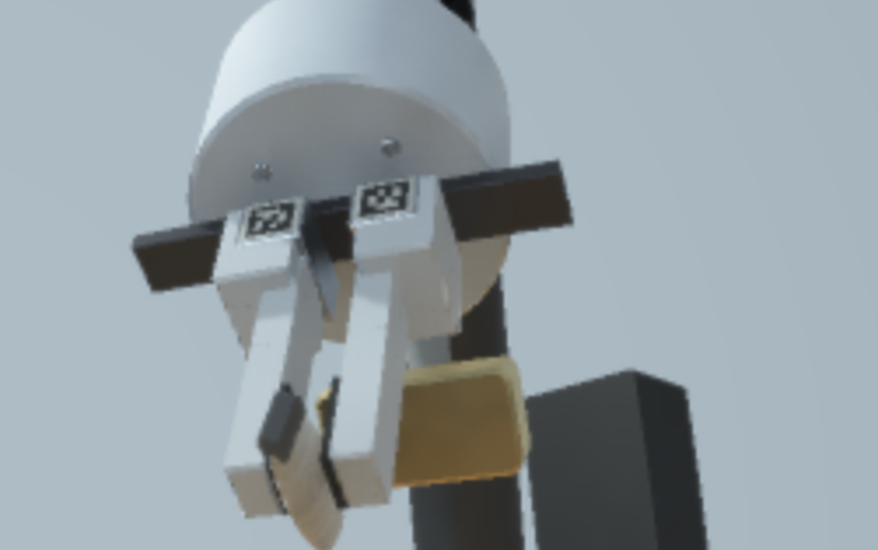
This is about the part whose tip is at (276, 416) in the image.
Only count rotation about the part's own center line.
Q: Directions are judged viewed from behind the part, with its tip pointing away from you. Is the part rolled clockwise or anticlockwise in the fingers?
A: Anticlockwise

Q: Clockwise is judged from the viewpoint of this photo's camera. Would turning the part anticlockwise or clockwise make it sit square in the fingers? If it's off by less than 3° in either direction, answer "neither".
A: Anticlockwise

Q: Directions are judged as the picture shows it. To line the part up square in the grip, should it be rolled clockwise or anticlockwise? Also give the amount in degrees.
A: 20° anticlockwise
